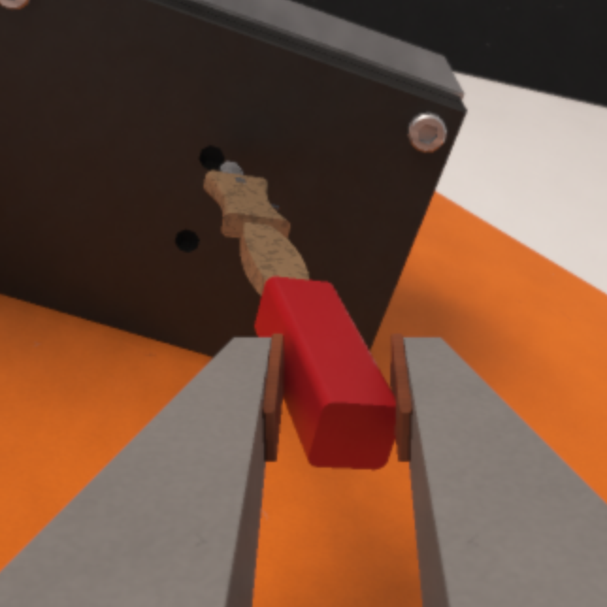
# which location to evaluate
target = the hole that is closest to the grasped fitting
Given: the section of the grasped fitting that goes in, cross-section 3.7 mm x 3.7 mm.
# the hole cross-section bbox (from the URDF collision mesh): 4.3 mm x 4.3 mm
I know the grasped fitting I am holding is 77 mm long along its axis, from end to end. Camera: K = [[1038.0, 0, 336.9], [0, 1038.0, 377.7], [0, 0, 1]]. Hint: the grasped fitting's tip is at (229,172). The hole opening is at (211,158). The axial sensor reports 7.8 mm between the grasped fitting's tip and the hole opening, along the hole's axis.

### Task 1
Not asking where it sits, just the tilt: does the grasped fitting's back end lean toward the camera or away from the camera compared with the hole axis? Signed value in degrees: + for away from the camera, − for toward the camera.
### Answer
1
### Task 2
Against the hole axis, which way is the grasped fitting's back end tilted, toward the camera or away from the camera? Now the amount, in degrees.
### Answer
away, 1°
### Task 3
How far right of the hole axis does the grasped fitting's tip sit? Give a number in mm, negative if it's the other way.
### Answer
3
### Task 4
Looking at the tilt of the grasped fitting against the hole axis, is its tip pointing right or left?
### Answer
left
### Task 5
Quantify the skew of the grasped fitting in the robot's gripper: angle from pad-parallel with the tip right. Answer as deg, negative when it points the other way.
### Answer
-15
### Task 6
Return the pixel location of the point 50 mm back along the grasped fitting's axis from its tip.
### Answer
(298,316)
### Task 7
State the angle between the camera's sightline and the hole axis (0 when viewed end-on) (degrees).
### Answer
17°
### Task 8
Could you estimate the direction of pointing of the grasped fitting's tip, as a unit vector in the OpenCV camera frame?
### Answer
[-0.26, -0.53, 0.80]
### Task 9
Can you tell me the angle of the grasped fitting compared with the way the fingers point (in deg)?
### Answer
16°
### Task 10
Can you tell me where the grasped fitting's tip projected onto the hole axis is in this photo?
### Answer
(207,171)
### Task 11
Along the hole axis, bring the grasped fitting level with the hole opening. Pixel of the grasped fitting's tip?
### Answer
(232,158)
